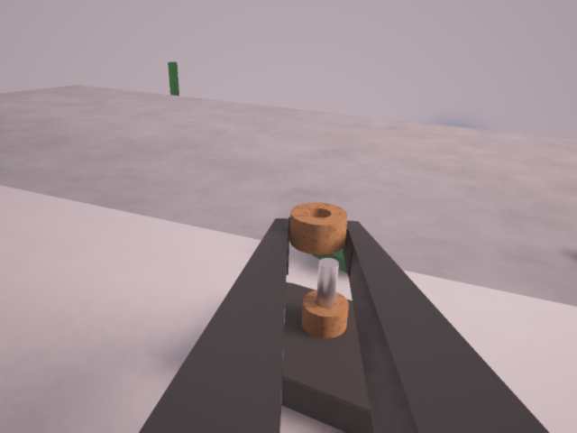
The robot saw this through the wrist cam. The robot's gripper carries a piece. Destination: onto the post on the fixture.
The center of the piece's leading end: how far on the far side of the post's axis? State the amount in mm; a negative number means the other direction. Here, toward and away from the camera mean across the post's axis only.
-17.7

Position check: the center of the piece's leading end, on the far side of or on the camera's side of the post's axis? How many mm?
Camera's side, 17.7 mm

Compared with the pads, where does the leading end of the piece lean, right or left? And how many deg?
0.0 degrees

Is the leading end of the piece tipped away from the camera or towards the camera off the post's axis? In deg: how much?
0.0 degrees

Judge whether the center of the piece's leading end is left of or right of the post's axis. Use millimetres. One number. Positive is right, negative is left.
-5.0

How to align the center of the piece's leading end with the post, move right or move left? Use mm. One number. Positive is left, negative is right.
-5.0
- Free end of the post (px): (328, 262)
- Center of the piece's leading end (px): (317, 242)
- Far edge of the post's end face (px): (329, 258)
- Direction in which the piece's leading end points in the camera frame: [-0.03, 0.92, 0.40]
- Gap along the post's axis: 18.3 mm
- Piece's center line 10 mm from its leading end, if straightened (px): (318, 216)
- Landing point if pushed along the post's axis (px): (314, 285)
